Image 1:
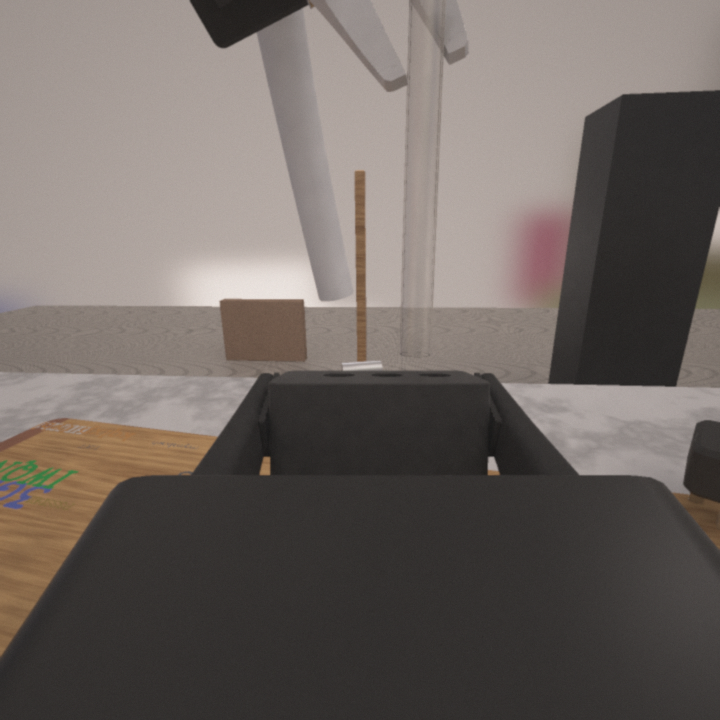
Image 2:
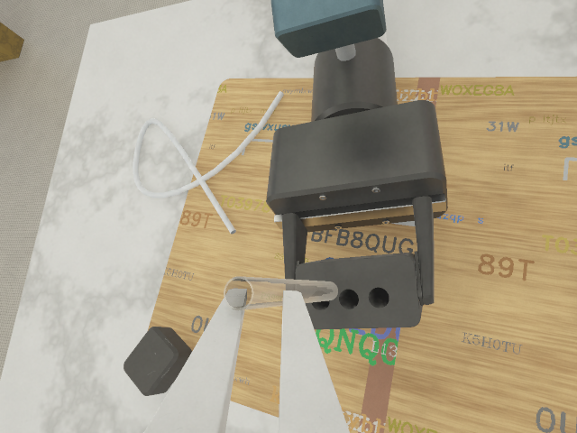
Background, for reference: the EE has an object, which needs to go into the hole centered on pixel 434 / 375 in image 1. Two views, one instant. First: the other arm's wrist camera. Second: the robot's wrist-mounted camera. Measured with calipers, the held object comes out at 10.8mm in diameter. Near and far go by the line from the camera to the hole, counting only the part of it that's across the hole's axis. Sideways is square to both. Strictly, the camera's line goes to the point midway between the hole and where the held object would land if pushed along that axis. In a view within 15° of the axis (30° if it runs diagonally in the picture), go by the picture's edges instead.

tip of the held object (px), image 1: [415, 354]
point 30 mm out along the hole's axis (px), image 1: [435, 291]
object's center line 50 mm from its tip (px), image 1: [420, 201]
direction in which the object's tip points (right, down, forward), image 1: [-0.01, 0.98, 0.19]
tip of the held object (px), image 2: [328, 290]
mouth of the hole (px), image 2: [320, 300]
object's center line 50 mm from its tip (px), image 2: [300, 291]
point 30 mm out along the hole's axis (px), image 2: [305, 308]
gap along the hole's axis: 7.9 mm
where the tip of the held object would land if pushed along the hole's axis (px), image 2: [332, 289]
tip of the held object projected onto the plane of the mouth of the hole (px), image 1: [414, 377]
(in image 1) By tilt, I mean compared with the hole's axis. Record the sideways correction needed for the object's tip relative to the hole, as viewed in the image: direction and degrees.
Right, 2°
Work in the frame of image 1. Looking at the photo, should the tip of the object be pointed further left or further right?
It should be pointed further right.
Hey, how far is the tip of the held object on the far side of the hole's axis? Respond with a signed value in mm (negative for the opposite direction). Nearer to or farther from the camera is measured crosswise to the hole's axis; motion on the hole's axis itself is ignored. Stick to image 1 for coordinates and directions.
-7.4
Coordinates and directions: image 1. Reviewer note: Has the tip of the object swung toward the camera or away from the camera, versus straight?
The tip has swung 6° away from the camera.
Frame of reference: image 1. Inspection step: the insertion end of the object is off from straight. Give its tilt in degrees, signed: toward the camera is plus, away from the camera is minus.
-6°
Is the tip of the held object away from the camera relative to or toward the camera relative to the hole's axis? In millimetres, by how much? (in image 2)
toward, 9.7 mm
